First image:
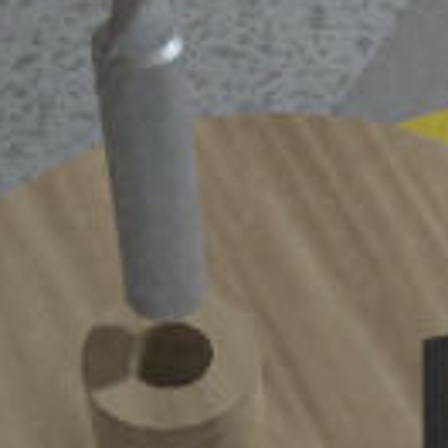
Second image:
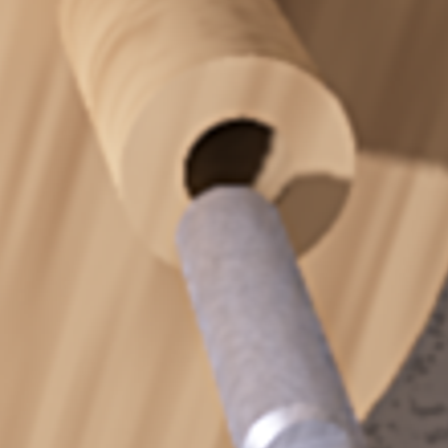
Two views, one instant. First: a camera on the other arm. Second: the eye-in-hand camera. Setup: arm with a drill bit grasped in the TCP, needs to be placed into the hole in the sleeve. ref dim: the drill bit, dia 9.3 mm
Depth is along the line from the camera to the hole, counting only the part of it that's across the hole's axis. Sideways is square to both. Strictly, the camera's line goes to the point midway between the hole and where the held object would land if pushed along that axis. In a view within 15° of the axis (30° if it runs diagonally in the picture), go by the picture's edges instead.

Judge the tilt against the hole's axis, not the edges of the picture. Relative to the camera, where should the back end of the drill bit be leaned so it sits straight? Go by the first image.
Toward the camera

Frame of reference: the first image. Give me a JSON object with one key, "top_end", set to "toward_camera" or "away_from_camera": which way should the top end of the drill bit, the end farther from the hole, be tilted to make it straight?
{"top_end": "toward_camera"}

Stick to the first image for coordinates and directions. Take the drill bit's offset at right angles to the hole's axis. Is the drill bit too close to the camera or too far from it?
Too far

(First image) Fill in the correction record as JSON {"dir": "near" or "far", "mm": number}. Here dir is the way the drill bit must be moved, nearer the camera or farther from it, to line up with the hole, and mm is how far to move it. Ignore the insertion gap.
{"dir": "near", "mm": 3.6}
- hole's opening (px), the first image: [170, 355]
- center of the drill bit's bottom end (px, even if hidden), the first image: [166, 297]
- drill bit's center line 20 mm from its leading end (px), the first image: [152, 171]
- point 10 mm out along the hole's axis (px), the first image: [165, 301]
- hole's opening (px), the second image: [238, 170]
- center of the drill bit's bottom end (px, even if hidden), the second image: [227, 231]
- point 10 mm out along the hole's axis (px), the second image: [259, 213]
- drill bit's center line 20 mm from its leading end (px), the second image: [265, 341]
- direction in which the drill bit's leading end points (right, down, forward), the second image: [-0.15, -0.50, 0.85]
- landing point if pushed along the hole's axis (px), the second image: [214, 202]
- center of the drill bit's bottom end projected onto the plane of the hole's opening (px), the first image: [170, 331]

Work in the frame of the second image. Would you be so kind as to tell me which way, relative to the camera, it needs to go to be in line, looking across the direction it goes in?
Toward the camera

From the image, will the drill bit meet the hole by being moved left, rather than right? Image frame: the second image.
No

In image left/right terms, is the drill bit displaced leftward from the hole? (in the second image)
Yes

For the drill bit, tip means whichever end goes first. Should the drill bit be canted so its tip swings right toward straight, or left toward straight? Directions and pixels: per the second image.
Left

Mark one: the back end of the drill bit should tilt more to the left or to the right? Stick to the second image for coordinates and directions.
right
